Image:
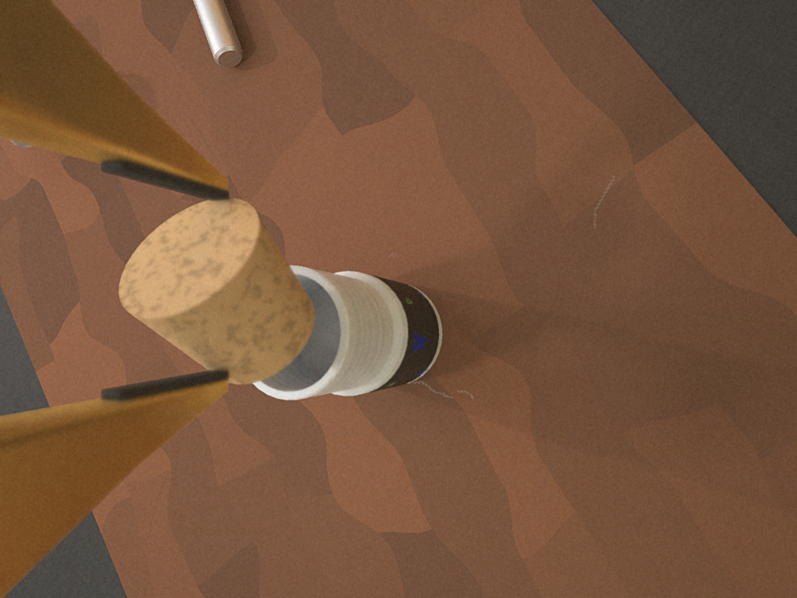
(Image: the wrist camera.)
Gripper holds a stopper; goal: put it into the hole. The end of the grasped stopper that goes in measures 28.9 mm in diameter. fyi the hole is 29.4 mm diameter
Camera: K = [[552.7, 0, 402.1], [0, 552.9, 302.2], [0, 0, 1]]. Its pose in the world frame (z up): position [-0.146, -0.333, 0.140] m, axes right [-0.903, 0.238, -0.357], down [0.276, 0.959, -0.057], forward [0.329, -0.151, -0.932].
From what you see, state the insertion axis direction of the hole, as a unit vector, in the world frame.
[0.00, 0.00, -1.00]
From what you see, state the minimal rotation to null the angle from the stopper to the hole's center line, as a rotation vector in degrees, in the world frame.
[-32, 7, 0]
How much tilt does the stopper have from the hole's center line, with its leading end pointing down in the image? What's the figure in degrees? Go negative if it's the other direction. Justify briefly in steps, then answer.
Leading end at (261,332)
20 mm back along its center line: (210,277)
If it were straight, that would be at (200,331)
The difference has a component of 54.7 px up in the image
At about 5.01 px/mm, that's 54.7 / 5.01 = 10.9 mm
Its tail end leans asin(10.9 / 20) = 33° that way, so its leading end points down in the image
So: 33
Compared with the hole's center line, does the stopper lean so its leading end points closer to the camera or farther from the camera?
closer
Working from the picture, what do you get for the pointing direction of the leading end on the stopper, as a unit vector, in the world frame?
[0.11, 0.53, -0.84]
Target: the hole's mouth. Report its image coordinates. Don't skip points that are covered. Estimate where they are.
(288,332)
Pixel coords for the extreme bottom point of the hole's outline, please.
(286,391)
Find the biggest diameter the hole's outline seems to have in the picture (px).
118
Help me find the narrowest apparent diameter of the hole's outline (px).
101
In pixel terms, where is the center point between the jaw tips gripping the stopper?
(221,285)
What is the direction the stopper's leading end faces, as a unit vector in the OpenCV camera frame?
[0.32, 0.59, 0.74]
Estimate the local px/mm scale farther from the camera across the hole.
3.5
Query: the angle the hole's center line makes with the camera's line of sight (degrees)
33
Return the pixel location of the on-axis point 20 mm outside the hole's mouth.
(237,331)
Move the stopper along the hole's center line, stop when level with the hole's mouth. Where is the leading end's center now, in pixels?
(288,332)
